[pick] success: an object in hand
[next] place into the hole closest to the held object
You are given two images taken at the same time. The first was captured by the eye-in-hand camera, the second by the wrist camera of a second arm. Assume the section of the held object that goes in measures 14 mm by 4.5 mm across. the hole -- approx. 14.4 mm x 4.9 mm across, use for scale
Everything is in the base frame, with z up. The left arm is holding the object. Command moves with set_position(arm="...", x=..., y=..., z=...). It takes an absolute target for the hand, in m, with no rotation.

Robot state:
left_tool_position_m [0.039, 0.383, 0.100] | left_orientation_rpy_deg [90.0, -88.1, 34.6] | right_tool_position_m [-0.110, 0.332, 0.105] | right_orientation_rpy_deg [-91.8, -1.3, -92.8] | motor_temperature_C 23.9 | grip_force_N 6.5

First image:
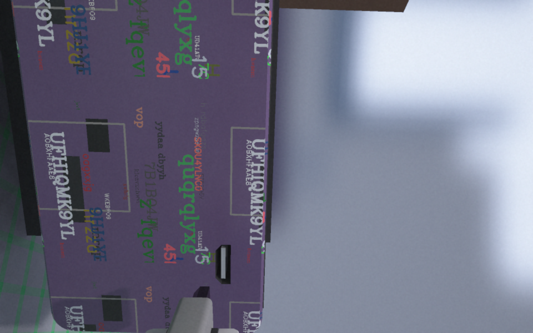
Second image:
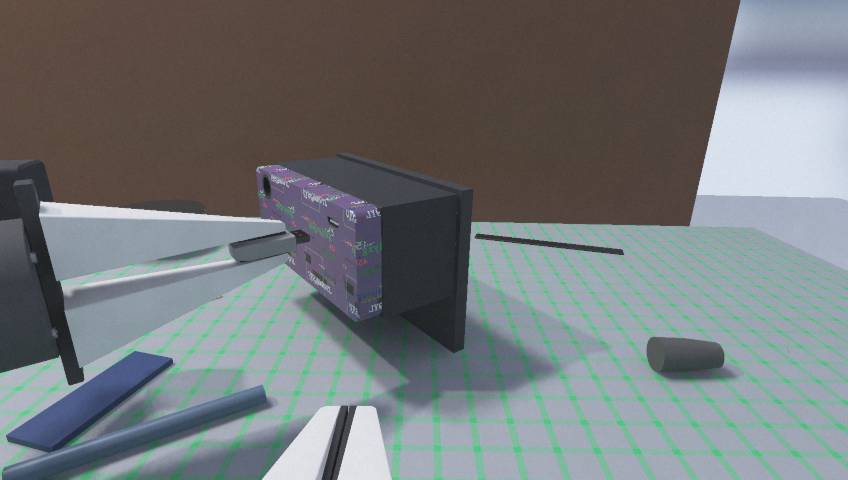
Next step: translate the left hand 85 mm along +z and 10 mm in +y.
set_position(arm="left", x=0.039, y=0.393, z=0.185)
